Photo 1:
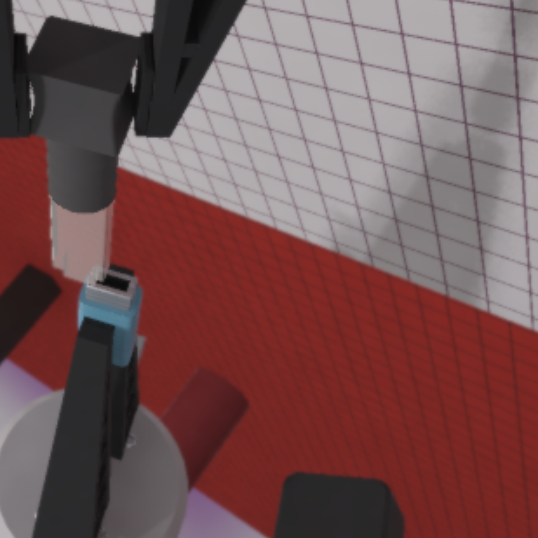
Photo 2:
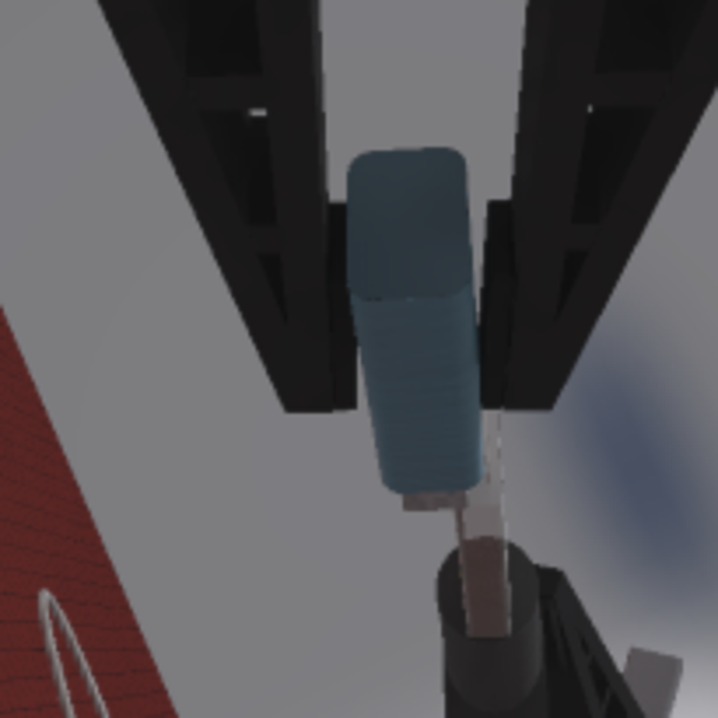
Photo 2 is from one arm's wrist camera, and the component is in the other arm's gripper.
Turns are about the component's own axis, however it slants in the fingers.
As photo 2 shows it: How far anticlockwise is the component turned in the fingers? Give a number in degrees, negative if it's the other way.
19.4
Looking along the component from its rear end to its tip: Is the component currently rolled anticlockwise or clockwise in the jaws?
clockwise
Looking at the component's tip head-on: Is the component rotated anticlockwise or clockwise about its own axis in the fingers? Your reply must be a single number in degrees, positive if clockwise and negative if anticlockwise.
-19.4
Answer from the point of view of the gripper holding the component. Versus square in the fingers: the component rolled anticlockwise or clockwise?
clockwise
